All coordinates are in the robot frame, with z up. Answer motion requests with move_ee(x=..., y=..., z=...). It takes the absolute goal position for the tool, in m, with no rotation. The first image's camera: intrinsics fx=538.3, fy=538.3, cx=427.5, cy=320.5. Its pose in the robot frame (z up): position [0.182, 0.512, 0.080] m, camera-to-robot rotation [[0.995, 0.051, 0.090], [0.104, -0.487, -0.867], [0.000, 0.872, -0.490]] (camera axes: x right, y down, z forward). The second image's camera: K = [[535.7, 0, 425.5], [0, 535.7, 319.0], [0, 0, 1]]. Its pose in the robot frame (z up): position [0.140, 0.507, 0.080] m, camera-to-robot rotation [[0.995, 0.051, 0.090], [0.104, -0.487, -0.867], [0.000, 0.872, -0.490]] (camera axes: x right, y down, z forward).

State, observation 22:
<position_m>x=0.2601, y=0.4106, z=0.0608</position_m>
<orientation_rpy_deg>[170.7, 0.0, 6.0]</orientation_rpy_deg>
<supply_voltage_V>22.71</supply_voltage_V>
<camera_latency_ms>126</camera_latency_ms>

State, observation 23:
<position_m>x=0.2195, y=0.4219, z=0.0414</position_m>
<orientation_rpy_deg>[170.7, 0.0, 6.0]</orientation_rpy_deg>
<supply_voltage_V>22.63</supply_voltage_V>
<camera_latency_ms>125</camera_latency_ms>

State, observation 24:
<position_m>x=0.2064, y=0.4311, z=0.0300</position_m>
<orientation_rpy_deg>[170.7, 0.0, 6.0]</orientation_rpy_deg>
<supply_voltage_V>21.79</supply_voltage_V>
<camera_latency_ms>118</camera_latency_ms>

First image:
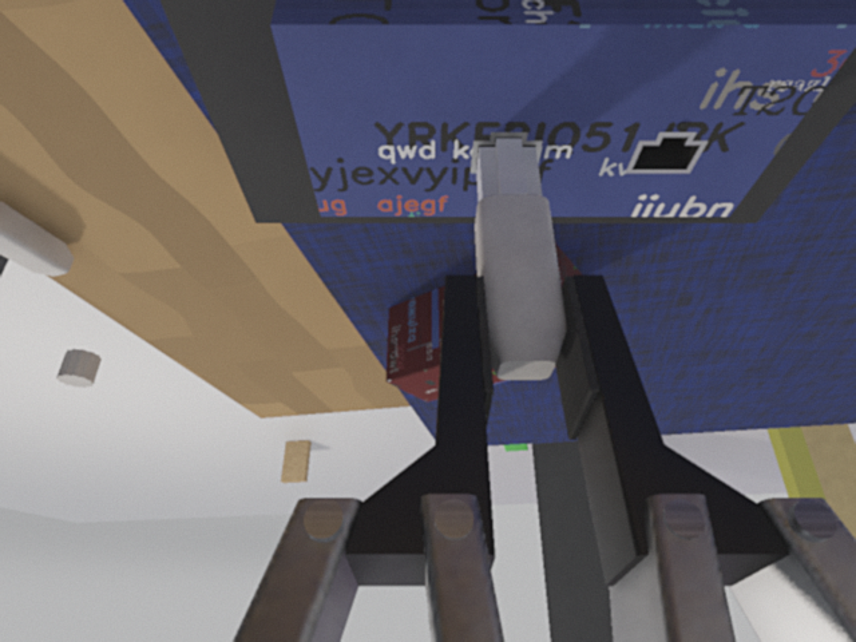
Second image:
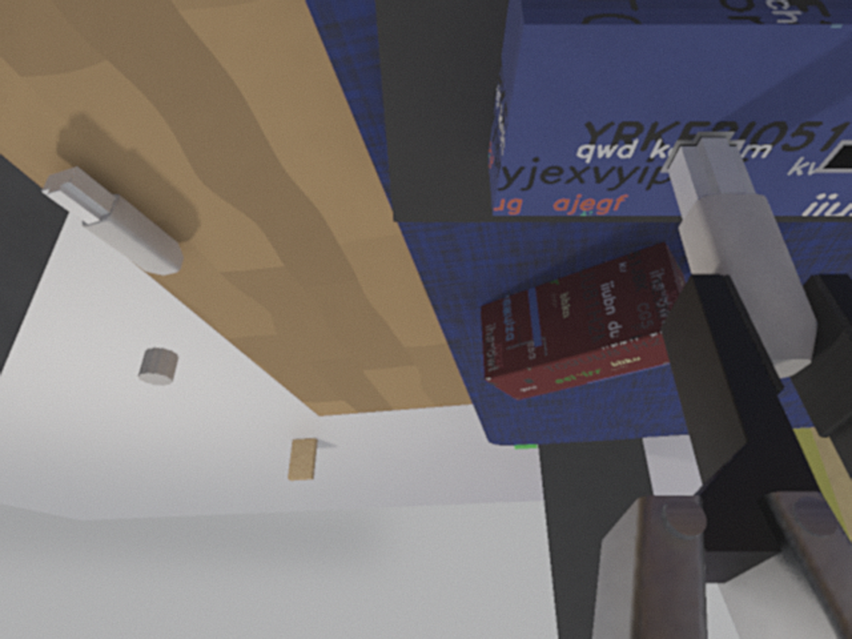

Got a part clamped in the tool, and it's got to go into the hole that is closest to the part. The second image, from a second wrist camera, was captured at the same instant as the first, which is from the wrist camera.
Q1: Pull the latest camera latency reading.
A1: 118 ms
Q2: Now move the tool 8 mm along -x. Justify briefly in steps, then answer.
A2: Now at x=0.2064, y=0.4311, z=0.0300
Move by x=-0.0080, y=0.0000, z=0.0000
x: 0.2064 - 0.0080 = 0.1984
y: 0.4311 + 0.0000 = 0.4311
z: 0.0300 + 0.0000 = 0.0300
=> move_ee(x=0.1984, y=0.4311, z=0.0300)
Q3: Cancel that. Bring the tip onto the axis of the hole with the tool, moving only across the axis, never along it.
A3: move_ee(x=0.2064, y=0.4311, z=0.0300)
